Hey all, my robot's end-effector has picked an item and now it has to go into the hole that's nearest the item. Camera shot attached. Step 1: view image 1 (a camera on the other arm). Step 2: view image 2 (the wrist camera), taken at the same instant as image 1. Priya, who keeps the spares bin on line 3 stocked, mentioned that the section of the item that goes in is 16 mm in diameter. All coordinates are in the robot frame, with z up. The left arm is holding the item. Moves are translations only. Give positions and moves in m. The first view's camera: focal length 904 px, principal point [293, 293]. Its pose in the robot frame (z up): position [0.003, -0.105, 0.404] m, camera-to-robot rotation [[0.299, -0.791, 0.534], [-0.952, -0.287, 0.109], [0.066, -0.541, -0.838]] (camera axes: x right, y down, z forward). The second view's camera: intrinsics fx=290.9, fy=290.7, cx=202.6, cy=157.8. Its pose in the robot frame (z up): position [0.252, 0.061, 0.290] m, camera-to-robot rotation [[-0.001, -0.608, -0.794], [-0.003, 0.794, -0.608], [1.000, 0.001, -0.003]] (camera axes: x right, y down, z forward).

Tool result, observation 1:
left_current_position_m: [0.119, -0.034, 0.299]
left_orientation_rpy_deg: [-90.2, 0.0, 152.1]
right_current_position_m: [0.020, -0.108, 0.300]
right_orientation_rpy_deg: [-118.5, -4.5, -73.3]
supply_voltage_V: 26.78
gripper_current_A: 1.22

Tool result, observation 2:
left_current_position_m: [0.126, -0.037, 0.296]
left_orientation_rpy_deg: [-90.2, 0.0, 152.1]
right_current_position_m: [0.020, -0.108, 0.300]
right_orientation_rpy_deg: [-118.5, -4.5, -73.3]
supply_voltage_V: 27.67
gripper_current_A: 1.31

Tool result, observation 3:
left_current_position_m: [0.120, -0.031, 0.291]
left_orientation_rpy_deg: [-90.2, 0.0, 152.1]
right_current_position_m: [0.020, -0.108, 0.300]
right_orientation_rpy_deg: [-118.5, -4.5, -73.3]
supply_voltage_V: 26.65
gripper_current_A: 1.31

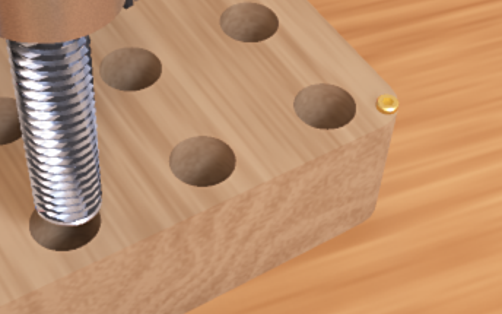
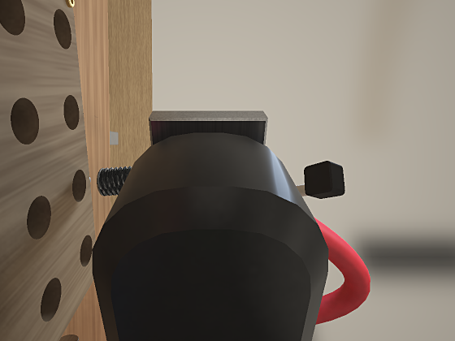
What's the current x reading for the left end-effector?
0.120
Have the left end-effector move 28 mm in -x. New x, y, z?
[0.092, -0.031, 0.291]
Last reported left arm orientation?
[-90.2, 0.0, 152.1]
